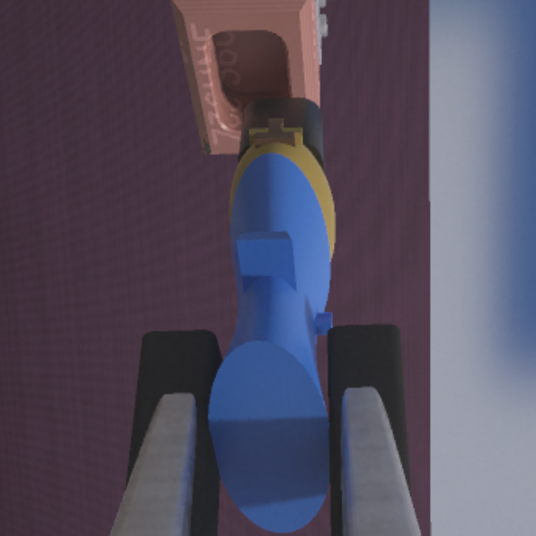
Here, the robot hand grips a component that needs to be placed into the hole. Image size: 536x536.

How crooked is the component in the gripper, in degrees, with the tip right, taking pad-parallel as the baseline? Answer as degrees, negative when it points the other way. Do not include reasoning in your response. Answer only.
0
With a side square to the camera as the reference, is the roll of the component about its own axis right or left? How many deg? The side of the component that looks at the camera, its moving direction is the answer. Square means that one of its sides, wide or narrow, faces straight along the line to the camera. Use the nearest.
7 degrees left
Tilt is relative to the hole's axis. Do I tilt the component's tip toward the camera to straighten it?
Yes.
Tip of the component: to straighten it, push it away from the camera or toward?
Toward
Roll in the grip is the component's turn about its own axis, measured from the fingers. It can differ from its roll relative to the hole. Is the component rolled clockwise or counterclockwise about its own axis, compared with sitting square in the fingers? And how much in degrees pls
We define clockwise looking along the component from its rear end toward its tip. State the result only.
0 degrees
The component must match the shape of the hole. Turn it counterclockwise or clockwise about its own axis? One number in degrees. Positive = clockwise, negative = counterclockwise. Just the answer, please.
0
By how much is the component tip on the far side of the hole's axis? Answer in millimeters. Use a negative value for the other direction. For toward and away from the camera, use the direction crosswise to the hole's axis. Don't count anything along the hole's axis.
0
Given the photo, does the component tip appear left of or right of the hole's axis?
Right
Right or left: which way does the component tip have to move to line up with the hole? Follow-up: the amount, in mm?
6 mm left
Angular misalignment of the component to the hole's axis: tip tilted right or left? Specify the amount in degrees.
1 degree right
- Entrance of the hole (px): (250, 85)
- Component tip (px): (286, 153)
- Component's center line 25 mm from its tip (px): (281, 248)
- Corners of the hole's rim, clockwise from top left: (203, 33), (283, 31), (293, 131), (221, 133)
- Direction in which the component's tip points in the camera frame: [-0.05, -0.73, 0.68]
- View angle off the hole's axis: 40 degrees
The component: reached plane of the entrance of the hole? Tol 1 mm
No
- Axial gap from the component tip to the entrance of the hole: 15 mm
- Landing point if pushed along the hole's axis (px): (287, 89)
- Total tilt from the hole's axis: 12 degrees
